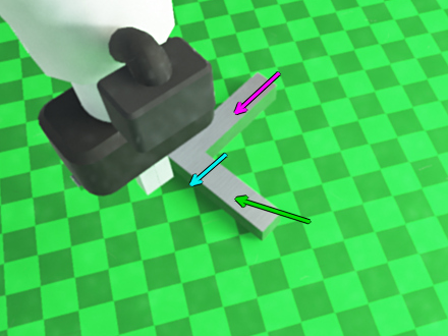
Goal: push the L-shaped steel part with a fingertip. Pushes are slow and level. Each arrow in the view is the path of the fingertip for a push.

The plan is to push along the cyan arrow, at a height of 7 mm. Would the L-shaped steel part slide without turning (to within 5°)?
Yes.
